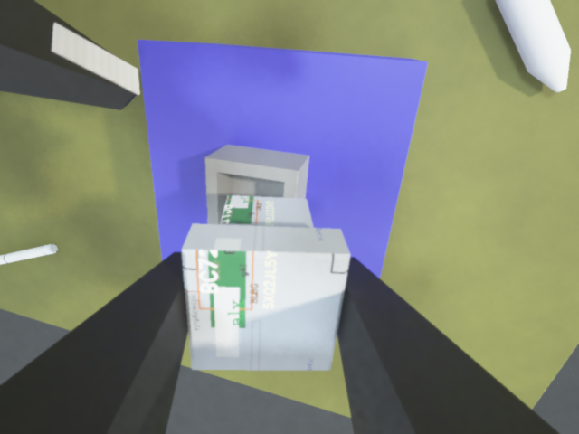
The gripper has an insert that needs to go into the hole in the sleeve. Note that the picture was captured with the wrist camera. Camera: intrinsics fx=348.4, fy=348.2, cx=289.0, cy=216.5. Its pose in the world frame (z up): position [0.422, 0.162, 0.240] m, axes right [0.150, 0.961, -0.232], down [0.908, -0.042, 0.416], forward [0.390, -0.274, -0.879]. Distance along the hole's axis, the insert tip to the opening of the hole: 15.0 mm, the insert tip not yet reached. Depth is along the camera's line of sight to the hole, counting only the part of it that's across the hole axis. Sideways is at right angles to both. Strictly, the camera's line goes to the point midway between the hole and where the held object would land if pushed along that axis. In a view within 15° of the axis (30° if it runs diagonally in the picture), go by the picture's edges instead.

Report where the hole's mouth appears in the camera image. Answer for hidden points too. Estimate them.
(249, 209)
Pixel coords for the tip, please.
(266, 231)
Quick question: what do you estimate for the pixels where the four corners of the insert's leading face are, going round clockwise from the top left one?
(227, 195), (306, 198), (300, 263), (228, 261)
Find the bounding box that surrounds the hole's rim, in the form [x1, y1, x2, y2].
[216, 171, 284, 244]
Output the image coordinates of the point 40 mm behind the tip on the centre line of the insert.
(264, 297)
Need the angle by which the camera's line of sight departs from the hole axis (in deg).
31.1°
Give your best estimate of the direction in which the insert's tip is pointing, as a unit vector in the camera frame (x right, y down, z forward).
[-0.05, -0.45, 0.89]
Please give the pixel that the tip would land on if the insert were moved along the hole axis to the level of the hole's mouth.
(276, 215)
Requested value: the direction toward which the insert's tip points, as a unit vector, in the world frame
[-0.07, -0.28, -0.96]
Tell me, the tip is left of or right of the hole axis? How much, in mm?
Right, 11.2 mm
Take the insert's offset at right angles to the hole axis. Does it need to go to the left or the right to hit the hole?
left
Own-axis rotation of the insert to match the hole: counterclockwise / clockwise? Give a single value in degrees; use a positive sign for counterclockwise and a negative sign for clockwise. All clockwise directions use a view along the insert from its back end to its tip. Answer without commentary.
0.0
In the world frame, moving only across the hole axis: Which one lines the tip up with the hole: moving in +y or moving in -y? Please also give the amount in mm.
-y, 11.7 mm
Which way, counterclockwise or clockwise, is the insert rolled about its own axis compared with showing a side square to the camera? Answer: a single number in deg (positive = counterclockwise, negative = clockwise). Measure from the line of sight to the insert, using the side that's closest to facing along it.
-1.2
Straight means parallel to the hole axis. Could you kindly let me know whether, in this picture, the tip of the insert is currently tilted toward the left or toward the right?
The tip is tilted toward the left.
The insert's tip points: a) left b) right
a
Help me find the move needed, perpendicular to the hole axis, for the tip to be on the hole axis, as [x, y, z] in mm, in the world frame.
[-3.9, -11.7, 0.0]
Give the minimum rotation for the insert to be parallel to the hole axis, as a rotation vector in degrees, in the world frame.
[16, -4, 0]
